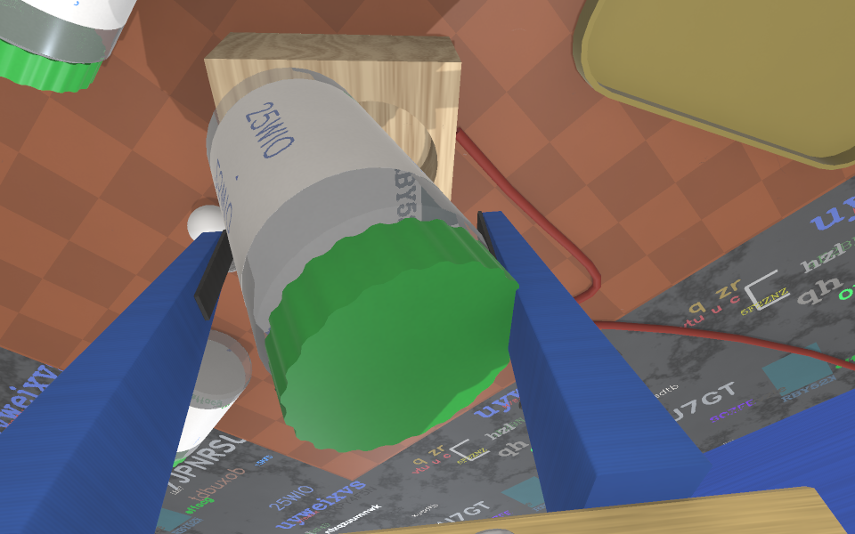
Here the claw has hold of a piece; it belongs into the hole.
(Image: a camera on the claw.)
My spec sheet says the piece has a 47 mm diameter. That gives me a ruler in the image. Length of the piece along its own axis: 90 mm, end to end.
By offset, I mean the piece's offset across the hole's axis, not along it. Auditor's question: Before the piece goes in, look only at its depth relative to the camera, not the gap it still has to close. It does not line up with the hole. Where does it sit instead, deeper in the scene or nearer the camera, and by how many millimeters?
Nearer the camera, 18 mm

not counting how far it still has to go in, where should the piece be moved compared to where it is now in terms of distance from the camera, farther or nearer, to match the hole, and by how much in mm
farther, 18 mm

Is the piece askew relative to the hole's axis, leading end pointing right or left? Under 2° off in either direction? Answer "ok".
Left

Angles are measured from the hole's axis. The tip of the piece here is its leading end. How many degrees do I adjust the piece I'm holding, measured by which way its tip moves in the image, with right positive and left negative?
21°
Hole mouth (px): [372, 166]
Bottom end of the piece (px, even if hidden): [291, 146]
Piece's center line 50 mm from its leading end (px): [342, 238]
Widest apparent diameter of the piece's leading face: 146 px
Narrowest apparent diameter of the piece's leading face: 135 px
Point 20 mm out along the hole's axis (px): [372, 191]
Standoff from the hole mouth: 34 mm
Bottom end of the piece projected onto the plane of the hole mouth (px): [304, 105]
